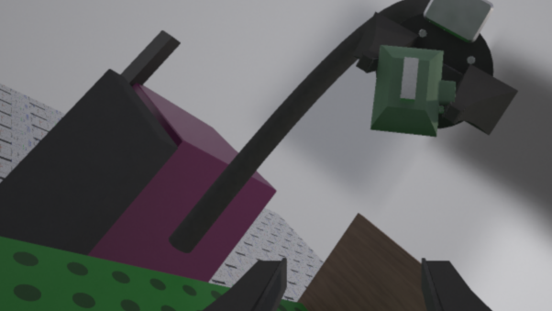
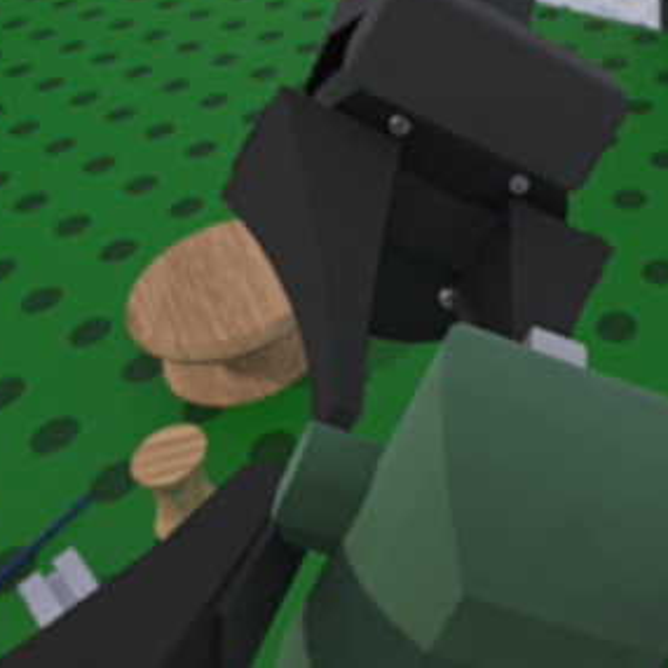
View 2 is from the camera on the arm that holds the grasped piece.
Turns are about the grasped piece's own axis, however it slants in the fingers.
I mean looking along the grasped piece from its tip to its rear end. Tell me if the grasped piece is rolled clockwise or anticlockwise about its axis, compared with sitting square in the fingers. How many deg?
anticlockwise, 25 degrees
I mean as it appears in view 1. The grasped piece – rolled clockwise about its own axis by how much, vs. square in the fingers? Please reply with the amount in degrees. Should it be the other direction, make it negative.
-25
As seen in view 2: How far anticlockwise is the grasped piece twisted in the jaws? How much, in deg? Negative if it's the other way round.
-25
